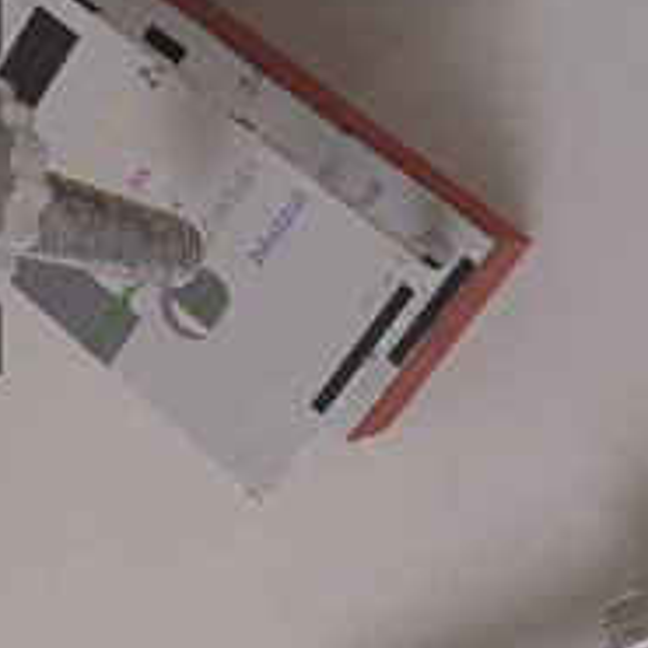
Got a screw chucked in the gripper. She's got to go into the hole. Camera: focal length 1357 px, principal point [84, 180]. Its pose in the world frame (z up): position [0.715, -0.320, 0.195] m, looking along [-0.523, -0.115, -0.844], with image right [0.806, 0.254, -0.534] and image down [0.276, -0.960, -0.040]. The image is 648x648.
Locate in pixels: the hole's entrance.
[194, 302]
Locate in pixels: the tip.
[172, 252]
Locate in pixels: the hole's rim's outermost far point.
[161, 311]
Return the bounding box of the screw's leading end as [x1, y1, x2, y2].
[139, 217, 205, 287]
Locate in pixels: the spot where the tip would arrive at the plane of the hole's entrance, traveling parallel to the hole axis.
[203, 245]
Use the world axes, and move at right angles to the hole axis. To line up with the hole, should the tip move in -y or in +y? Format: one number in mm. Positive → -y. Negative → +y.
6.8
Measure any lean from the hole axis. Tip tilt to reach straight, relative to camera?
4° toward the camera.
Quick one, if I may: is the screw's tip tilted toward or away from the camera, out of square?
Away
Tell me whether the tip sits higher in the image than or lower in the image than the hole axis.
Higher
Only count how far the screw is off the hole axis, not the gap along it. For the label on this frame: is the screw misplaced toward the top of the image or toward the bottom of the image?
Top
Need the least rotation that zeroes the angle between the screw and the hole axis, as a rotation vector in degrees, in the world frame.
[11, 2, -1]
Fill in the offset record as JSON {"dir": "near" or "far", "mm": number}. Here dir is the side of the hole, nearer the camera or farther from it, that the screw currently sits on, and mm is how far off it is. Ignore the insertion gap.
{"dir": "near", "mm": 3.0}
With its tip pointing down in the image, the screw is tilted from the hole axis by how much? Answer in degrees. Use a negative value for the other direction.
10
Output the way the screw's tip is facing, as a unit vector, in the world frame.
[-0.09, -0.14, -0.99]
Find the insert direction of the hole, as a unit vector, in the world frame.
[-0.12, 0.05, -0.99]
